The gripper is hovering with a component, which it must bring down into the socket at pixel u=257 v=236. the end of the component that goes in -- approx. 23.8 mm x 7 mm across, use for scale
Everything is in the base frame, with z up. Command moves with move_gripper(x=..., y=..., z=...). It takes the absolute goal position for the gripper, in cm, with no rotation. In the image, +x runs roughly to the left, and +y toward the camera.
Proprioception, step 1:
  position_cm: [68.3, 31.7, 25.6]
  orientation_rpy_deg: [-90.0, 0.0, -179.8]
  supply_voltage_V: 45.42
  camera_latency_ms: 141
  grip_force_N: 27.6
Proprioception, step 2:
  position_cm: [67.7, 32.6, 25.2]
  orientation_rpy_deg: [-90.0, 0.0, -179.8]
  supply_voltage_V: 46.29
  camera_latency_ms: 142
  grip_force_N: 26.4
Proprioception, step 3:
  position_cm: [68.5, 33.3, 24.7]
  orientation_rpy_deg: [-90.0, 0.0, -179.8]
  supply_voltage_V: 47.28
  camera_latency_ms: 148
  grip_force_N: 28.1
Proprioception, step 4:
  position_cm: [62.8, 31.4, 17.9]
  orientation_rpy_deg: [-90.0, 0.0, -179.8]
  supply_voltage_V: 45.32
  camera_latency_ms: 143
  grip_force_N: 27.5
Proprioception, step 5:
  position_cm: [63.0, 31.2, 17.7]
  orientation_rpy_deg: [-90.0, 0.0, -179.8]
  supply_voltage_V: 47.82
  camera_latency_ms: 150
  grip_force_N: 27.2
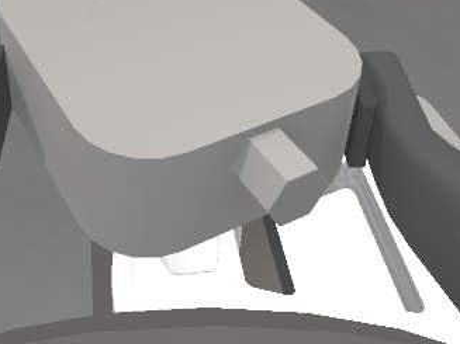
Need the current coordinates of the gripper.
[63.0, 31.2, 17.7]
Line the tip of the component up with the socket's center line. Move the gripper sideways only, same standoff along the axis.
move_gripper(x=61.3, y=31.0, z=17.7)
